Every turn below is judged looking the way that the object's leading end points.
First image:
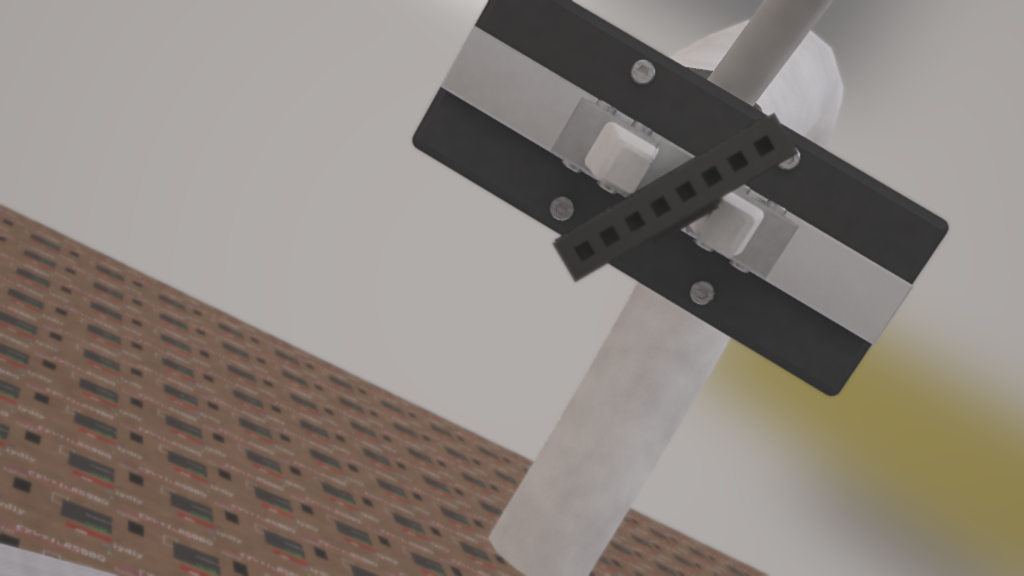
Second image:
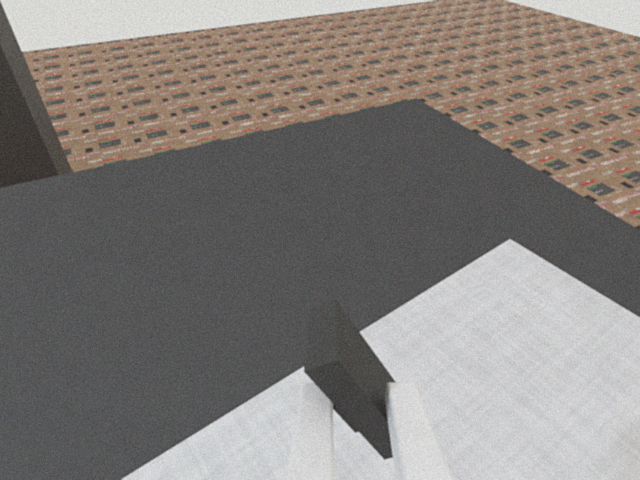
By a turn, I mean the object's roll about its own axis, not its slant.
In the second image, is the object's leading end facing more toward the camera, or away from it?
Away

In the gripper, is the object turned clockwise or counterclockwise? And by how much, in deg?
29° counterclockwise
